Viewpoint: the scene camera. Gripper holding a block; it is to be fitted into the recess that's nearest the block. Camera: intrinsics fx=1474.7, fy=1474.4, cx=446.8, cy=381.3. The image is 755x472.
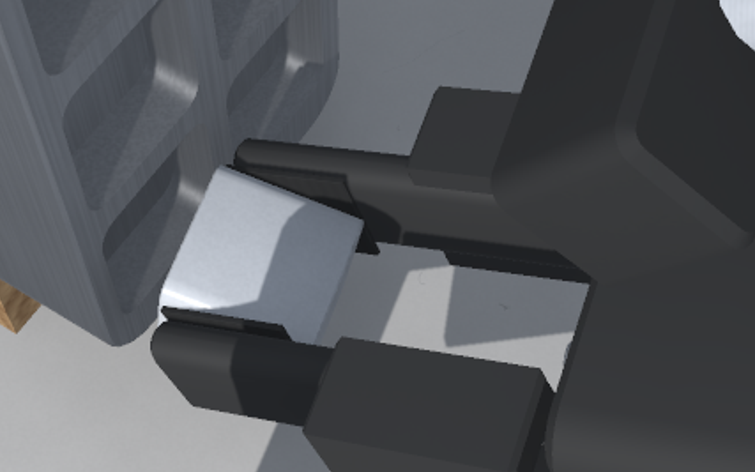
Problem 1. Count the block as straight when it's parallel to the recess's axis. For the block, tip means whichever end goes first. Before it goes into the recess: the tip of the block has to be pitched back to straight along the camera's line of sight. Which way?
Away from the lens
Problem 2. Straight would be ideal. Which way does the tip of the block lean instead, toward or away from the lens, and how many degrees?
Toward the lens, 14°
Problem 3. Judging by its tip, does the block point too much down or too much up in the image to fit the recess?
down
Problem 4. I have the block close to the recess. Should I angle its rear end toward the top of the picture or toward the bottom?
Bottom
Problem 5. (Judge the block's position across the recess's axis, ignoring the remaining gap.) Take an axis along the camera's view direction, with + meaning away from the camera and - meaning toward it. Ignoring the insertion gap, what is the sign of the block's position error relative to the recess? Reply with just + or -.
+
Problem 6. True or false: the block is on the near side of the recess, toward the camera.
False
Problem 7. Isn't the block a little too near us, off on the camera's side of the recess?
No
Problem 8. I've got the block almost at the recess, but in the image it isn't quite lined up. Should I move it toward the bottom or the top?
top
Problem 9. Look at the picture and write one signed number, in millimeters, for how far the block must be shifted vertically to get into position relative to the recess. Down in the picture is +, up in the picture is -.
-4.0 mm
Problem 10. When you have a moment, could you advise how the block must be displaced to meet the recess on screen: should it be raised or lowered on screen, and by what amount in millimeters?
Raised, 4.0 mm
